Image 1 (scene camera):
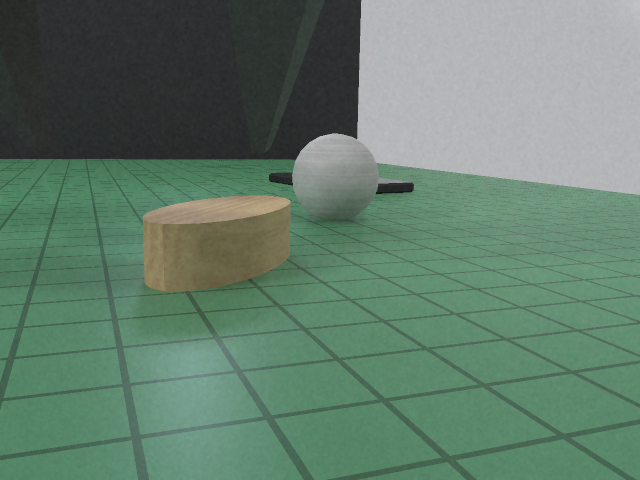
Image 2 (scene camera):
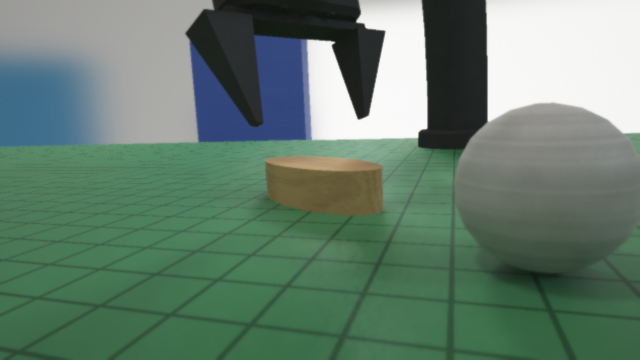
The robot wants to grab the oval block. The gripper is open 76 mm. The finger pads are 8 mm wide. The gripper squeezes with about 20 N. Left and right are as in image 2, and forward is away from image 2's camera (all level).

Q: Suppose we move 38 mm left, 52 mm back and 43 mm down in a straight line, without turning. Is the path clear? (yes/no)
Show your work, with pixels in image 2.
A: Path of the gripper's tip: [315, 121] to [241, 214]
Height above the table: 41 mm to -1 mm
After 46 mm, a finger hits the oval block at [333, 157].
Answer: no
